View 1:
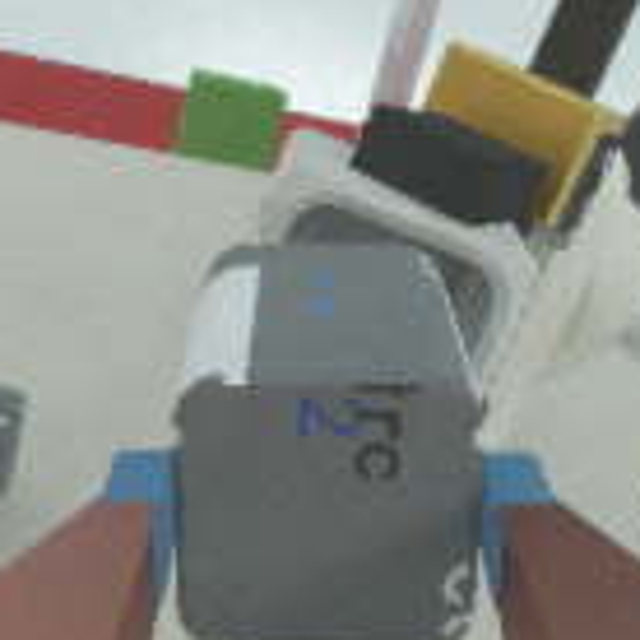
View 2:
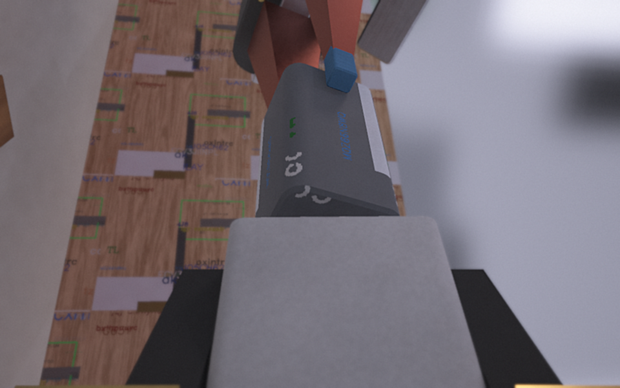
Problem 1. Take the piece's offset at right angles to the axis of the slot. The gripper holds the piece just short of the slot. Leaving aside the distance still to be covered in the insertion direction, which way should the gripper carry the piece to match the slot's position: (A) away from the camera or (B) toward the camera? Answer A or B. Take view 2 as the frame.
B
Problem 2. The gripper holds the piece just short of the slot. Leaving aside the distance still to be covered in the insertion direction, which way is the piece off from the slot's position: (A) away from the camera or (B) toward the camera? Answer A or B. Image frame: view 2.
A
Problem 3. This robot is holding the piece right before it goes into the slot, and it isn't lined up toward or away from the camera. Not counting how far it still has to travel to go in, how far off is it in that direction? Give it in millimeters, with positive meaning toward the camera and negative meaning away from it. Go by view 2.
-6 mm
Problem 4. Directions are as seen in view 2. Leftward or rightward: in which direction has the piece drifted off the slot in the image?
Leftward
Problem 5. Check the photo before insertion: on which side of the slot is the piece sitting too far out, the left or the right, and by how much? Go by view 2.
The left, 1 mm
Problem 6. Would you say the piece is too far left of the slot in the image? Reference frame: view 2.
Yes
